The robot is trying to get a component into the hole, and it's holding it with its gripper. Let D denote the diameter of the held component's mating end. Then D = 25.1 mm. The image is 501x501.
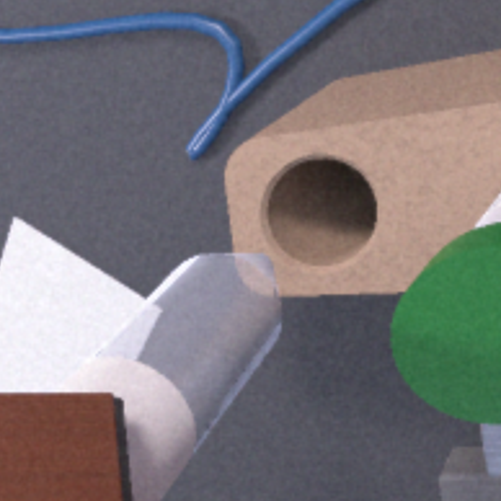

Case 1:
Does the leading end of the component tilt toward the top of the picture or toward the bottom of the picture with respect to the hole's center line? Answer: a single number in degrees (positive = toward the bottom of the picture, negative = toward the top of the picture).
-2
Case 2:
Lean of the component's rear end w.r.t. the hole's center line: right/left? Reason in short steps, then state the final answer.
Leading end at (258, 266)
50 mm back along its center line: (165, 376)
If it were straight, that would be at (150, 364)
The difference has a component of 16.1 px right
At about 5.16 px/mm, that's 16.1 / 5.16 = 3.1 mm
Its rear end leans asin(3.1 / 50) = 4° that way, so its leading end points left
Answer: Right
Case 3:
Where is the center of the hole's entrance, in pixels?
(318, 215)
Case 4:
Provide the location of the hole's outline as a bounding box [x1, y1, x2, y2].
[265, 159, 375, 268]
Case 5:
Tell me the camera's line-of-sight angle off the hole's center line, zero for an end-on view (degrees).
26°
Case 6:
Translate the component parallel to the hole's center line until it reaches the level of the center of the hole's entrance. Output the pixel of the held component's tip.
(320, 210)
